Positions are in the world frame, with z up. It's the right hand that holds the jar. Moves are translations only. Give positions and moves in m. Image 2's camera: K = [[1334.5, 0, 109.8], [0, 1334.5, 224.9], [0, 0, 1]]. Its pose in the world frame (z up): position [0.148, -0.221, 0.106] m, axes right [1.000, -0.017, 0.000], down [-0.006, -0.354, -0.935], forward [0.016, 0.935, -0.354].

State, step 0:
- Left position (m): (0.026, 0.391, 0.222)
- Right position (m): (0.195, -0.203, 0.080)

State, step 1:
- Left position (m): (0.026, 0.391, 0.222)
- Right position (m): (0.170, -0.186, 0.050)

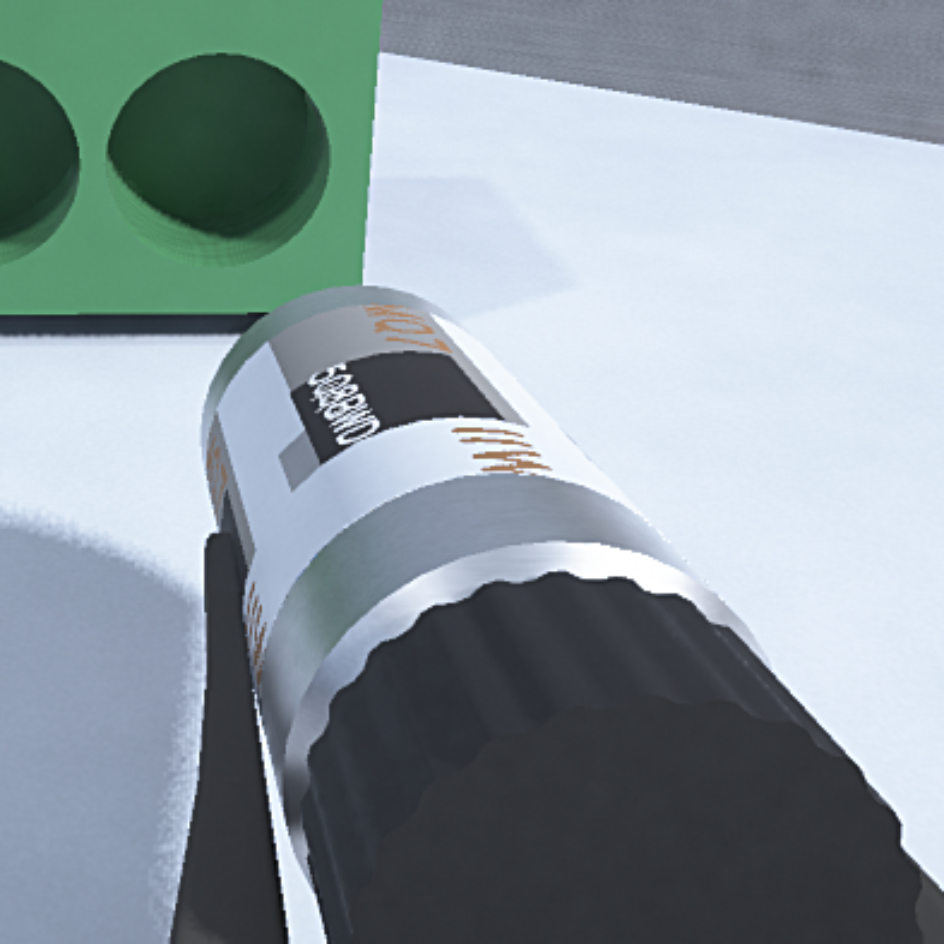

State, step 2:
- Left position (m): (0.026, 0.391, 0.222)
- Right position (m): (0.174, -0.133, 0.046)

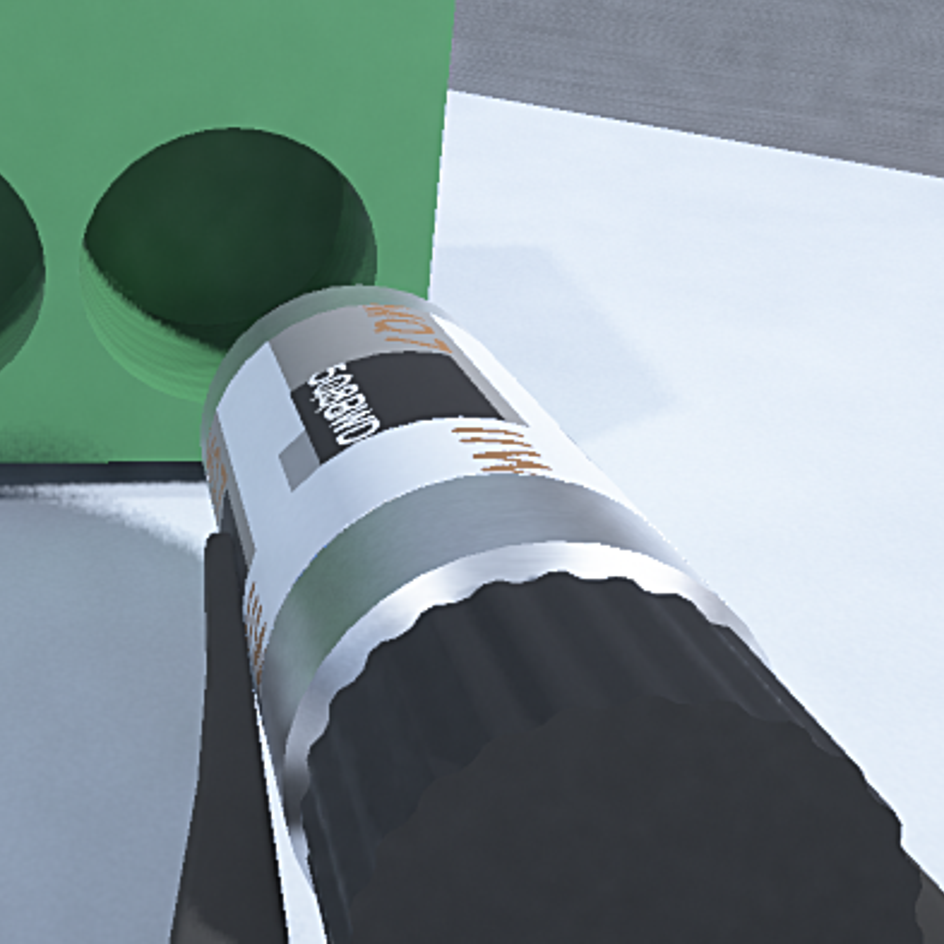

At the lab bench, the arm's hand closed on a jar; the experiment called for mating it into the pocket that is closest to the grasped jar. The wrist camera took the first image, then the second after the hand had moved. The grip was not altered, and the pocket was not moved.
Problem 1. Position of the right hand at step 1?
(0.170, -0.186, 0.050)
